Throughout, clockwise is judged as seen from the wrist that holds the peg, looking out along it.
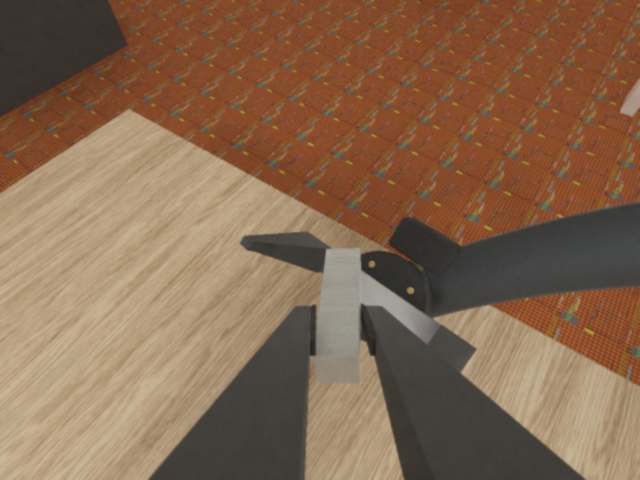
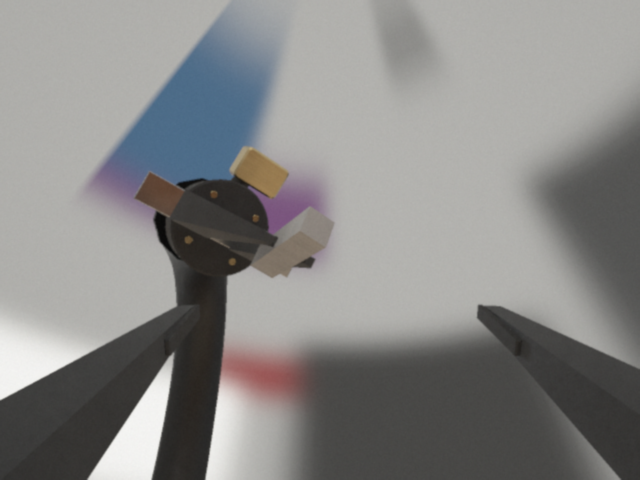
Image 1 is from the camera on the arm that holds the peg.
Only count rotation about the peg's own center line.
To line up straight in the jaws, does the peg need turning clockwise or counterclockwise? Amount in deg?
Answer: clockwise, 6 degrees
